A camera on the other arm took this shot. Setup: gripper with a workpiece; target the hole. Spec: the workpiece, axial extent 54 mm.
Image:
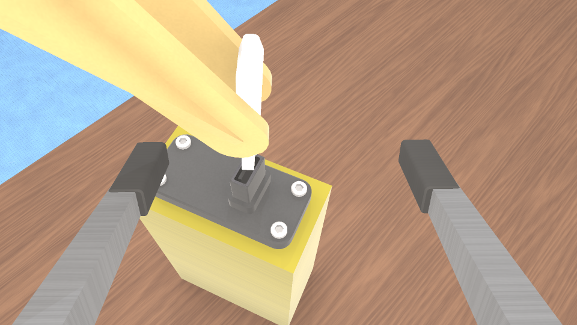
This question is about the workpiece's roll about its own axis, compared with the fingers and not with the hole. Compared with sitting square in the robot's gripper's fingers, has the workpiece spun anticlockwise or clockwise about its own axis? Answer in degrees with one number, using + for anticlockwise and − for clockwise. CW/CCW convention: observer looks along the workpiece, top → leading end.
0

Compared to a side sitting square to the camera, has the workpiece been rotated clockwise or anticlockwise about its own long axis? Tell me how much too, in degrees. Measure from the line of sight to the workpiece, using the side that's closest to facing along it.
clockwise, 3°

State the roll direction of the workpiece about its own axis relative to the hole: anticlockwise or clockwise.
anticlockwise

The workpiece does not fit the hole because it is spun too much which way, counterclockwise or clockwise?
counterclockwise

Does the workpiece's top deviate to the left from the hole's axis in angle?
no

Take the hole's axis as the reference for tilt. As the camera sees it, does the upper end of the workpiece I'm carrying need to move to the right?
No

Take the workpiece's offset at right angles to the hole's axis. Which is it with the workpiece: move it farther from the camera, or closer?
Move it closer to the camera, 2.1 mm.

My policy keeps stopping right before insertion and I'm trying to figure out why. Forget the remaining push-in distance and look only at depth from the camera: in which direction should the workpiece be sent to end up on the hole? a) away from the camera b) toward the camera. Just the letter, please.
b

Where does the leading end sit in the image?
(248, 156)

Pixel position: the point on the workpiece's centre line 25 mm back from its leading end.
(249, 114)

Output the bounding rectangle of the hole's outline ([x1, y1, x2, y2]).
[233, 153, 260, 184]

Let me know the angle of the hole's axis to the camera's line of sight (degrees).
30°

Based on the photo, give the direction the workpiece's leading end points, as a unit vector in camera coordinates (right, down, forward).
[-0.08, 0.52, 0.85]

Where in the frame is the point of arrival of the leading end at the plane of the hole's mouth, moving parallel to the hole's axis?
(249, 163)

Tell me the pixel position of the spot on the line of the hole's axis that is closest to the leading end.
(246, 161)
